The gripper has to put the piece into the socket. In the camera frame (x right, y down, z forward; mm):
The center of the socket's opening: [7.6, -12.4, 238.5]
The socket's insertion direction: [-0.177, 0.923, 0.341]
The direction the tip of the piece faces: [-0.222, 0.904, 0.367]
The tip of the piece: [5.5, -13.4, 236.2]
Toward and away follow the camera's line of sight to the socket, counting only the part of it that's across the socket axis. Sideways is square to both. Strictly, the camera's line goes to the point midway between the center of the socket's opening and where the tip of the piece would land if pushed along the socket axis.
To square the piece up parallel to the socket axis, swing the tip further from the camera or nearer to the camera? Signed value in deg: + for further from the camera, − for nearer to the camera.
-2
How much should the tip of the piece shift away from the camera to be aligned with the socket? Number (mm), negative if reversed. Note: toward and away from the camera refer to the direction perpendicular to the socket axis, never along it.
2
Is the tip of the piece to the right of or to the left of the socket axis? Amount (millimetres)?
Left, 2 mm
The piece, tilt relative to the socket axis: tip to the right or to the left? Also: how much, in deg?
Left, 3 degrees
